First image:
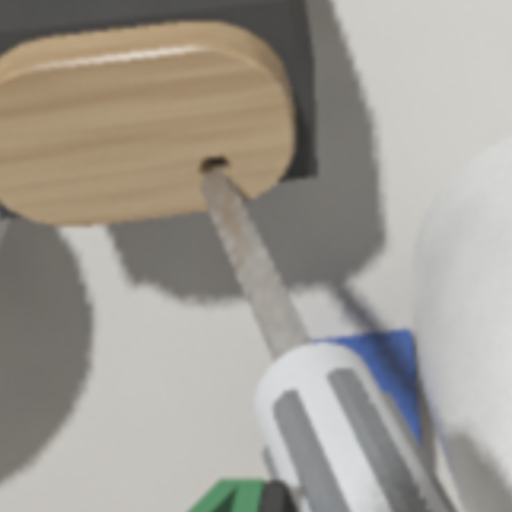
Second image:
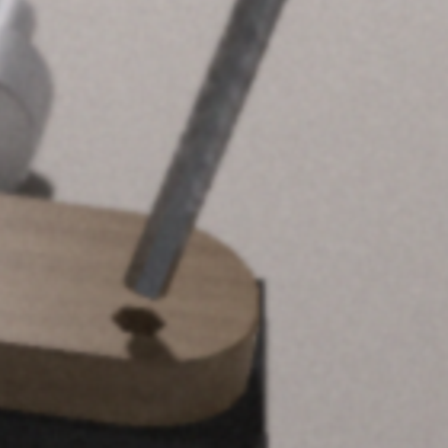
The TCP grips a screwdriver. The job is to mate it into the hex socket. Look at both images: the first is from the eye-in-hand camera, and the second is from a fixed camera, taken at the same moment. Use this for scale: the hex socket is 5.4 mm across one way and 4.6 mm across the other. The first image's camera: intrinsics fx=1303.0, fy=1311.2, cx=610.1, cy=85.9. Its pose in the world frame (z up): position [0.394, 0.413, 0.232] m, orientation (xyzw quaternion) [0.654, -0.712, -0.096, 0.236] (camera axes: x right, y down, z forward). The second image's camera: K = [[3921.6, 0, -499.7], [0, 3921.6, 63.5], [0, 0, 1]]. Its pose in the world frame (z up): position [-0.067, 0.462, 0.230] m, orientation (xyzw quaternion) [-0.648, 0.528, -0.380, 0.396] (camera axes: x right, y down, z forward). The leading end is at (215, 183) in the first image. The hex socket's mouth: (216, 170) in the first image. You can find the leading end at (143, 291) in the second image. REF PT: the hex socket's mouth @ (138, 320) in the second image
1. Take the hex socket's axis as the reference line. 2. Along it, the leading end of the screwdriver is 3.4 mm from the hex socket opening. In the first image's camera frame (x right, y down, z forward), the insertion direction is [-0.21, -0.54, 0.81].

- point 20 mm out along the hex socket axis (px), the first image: (211, 256)
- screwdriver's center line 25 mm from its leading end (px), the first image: (244, 246)
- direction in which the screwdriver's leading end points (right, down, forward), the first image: [-0.42, -0.26, 0.87]
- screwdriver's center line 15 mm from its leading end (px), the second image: (197, 156)
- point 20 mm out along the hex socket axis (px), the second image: (166, 151)
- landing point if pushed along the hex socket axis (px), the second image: (138, 320)
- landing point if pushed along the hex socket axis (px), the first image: (216, 169)

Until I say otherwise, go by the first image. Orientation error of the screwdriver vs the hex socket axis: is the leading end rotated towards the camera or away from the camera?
away

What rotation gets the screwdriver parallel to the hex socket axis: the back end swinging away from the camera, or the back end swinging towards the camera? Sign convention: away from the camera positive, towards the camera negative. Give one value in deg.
18

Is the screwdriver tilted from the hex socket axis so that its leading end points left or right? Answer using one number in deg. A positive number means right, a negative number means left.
-9

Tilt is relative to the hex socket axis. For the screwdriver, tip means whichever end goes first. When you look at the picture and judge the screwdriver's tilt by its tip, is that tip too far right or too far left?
The tip is too far left.

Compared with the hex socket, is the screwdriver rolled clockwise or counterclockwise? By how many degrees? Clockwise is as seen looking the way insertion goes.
Hard to tell from this view: probably between 20 degrees clockwise and 10 degrees counterclockwise. I'd look again from closer, or from another side.

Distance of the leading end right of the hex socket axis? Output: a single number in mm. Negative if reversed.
0.0
